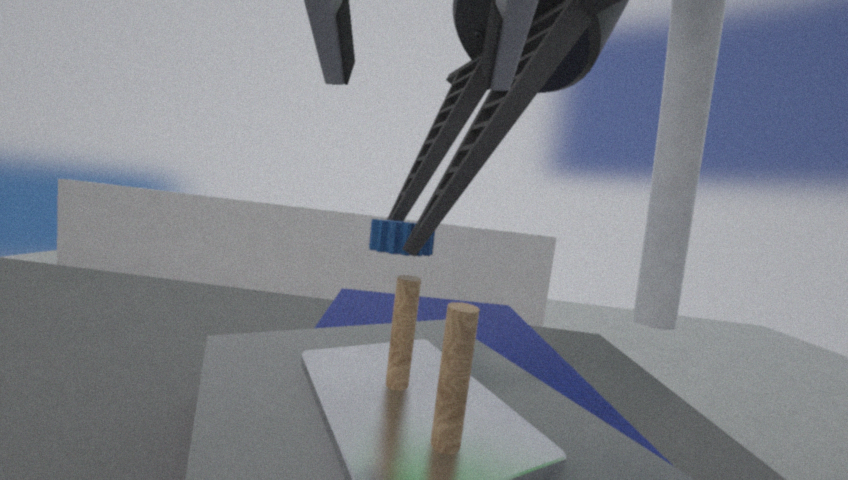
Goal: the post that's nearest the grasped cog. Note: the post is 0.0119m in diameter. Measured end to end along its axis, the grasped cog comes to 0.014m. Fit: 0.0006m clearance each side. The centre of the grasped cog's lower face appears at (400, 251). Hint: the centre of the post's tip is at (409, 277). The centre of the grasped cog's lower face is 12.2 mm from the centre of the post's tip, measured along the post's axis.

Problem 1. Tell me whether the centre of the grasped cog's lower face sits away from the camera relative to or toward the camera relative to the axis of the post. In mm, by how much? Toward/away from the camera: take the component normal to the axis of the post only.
Unclear from this view: somewhere between 5 mm toward and 5 mm away. I'd look again from closer, or from another side.
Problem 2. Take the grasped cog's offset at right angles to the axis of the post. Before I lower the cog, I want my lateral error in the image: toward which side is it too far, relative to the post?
The left.
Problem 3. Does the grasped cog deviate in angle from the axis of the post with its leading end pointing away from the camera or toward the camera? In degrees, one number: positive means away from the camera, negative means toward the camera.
-2
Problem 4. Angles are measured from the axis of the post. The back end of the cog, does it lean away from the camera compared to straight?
Yes
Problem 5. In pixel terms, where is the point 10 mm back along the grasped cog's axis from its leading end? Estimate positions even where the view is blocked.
(402, 231)
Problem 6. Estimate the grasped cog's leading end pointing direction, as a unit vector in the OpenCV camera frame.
[-0.10, 0.99, 0.06]
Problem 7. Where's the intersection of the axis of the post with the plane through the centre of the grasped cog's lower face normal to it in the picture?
(412, 253)
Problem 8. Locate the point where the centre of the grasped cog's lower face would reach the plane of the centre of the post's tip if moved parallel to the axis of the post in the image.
(398, 276)
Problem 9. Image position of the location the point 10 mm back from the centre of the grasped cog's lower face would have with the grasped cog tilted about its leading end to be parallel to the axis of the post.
(403, 231)
